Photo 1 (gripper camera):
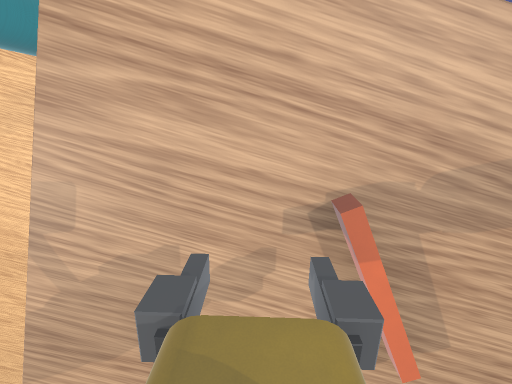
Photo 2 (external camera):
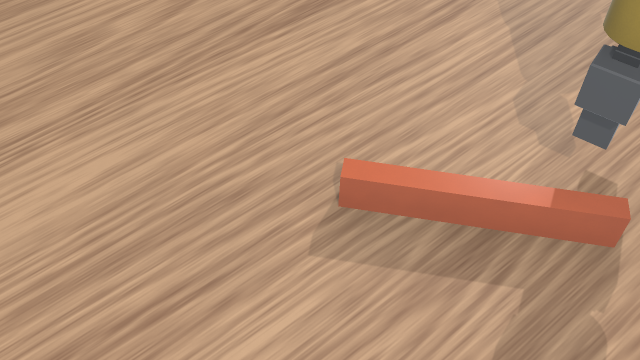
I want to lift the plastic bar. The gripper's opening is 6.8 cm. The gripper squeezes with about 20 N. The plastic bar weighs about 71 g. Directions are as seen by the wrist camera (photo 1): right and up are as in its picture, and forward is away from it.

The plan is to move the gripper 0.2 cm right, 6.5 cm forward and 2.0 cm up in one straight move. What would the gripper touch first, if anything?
The table

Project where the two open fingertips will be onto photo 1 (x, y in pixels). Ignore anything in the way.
(223, 226) and (297, 228)
